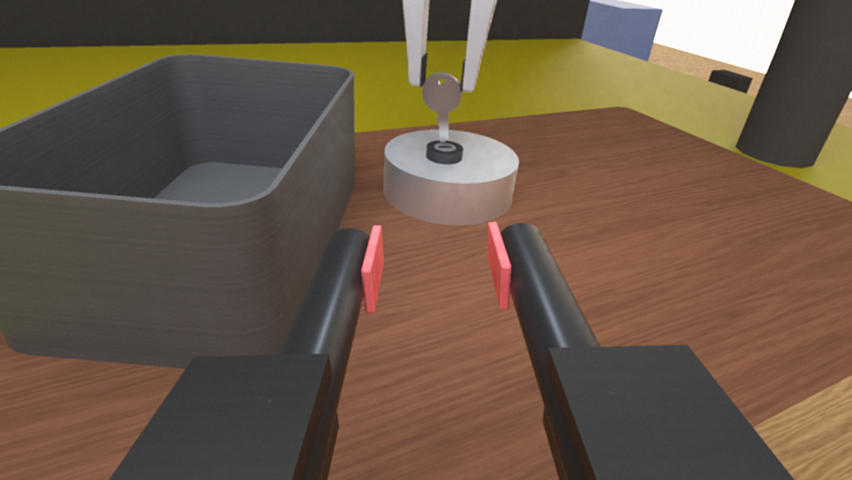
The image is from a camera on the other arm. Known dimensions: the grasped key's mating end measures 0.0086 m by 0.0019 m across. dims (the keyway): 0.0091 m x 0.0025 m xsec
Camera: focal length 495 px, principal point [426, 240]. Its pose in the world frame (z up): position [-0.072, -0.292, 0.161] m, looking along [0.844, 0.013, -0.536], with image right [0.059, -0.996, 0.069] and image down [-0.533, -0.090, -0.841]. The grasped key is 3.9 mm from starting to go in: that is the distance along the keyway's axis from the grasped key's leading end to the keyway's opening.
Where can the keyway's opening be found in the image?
[445, 147]
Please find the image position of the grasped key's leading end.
[442, 141]
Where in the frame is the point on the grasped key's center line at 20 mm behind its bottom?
[442, 112]
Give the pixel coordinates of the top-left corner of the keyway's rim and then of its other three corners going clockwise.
[438, 146], [451, 146], [452, 147], [438, 147]
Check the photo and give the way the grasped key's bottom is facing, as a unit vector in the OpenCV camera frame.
[0.03, 0.79, 0.61]
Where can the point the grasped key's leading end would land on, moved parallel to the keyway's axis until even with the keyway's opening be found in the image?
[441, 147]
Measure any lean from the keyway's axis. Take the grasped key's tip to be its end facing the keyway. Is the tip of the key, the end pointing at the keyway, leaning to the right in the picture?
Yes
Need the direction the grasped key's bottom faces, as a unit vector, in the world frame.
[0.09, -0.09, -0.99]
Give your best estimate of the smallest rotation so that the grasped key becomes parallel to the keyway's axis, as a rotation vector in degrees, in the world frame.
[5, 5, 0]
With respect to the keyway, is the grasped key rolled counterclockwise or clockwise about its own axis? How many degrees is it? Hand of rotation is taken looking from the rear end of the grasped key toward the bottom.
Unclear from this view: somewhere between 42 degrees clockwise and 6 degrees clockwise. A closer look or another angle would help.
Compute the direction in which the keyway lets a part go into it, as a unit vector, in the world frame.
[0.00, 0.00, -1.00]
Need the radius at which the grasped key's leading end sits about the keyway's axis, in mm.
2.2 mm
